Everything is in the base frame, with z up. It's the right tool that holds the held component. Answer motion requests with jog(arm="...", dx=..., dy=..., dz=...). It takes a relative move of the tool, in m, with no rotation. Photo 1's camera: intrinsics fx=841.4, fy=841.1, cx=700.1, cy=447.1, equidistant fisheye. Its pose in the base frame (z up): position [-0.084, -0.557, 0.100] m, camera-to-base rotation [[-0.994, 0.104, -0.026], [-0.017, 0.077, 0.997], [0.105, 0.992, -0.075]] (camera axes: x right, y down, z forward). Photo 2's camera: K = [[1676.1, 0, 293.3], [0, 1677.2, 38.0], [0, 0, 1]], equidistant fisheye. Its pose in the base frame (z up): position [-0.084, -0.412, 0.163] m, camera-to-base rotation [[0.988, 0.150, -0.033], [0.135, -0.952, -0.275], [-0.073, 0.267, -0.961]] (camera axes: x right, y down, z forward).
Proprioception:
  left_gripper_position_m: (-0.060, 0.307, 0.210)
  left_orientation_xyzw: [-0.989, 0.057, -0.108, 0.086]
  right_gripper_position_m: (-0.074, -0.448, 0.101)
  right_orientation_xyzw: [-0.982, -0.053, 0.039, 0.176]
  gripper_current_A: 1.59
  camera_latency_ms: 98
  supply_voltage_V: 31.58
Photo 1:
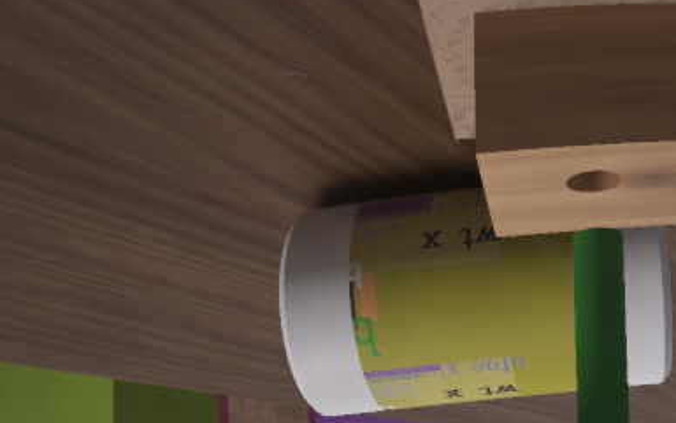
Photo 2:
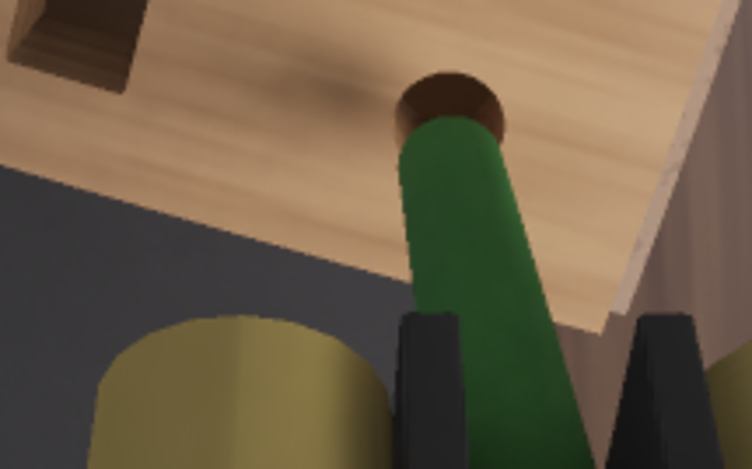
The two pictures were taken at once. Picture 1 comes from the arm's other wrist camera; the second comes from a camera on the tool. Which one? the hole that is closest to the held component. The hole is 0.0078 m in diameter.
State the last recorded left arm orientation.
[-0.989, 0.057, -0.108, 0.086]
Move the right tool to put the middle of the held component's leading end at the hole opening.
jog(arm="right", dx=0.000, dy=0.000, dz=-0.008)
